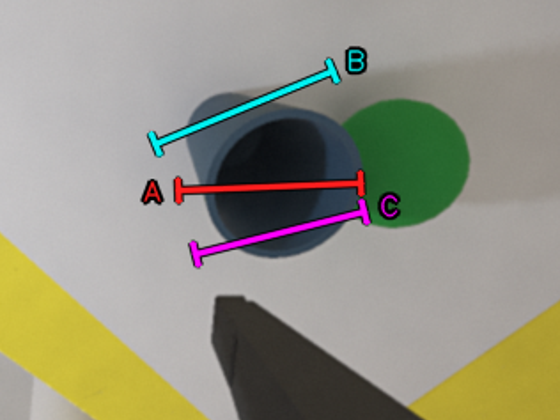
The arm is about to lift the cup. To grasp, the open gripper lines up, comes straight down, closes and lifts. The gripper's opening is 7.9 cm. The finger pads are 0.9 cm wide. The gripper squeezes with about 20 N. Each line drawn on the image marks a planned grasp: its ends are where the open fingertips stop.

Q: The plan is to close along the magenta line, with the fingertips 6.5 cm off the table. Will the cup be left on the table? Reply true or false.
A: true
